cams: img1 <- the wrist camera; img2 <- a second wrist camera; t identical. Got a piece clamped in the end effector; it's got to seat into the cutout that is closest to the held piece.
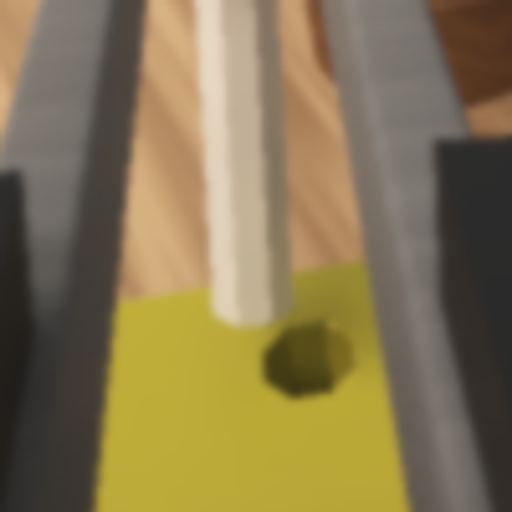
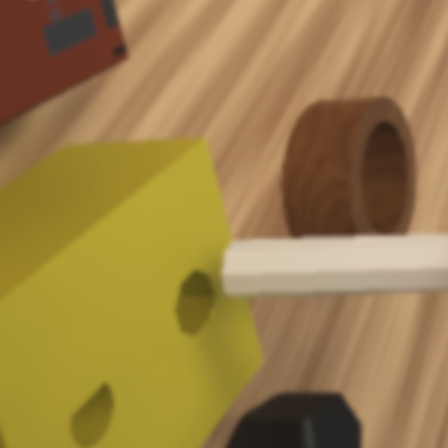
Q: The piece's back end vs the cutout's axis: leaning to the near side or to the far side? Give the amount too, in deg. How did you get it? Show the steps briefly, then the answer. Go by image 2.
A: If it were straight, the piece would be seen about 57° from end-on
It's seen about 70° from end-on
Its back end leans 70 - 57 = 13° to the far side, so its tip points to the near side
So: 13° to the far side
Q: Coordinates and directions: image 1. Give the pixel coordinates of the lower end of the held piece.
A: (253, 304)
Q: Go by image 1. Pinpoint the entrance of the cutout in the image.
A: (308, 358)
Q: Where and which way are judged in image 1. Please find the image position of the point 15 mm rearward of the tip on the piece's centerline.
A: (244, 140)
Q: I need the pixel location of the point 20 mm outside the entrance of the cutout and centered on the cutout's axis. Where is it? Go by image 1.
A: (275, 170)
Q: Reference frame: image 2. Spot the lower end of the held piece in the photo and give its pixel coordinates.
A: (230, 269)
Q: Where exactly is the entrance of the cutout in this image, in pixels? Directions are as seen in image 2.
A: (195, 302)
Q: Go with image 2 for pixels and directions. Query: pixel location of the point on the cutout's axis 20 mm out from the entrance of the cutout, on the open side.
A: (333, 302)
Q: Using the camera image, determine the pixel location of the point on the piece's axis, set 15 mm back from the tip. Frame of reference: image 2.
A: (343, 266)
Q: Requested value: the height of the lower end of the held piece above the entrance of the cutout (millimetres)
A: 5.2
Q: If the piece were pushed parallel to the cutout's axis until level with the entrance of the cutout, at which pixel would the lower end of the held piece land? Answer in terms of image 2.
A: (195, 269)
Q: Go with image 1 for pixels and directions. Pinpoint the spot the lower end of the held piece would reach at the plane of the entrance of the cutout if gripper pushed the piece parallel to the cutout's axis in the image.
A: (262, 351)
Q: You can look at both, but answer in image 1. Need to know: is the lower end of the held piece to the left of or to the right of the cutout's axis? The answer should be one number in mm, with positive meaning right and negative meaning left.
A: -3.8
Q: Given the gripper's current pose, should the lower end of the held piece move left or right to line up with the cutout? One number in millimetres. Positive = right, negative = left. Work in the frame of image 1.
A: 3.8
